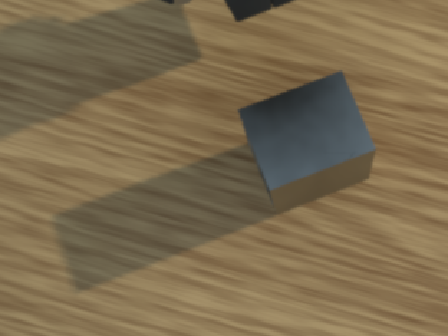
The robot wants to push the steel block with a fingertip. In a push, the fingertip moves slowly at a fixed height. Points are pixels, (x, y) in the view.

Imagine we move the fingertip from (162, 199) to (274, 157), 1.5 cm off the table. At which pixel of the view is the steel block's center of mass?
(307, 146)

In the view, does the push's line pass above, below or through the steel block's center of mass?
Through it

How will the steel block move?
It slides along with almost no turn.
